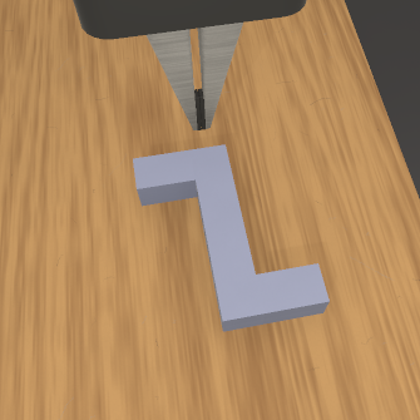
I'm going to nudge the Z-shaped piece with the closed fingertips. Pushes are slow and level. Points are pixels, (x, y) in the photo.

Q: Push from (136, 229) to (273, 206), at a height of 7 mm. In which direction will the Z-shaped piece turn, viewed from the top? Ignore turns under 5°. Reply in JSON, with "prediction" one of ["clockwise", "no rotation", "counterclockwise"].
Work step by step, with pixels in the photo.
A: In the photo, it goes mostly right.
The center of mass is at (224, 232).
The push's line passes above the center of mass.
Pushing right, above the center of mass, turns it clockwise.
Answer: {"prediction": "clockwise"}
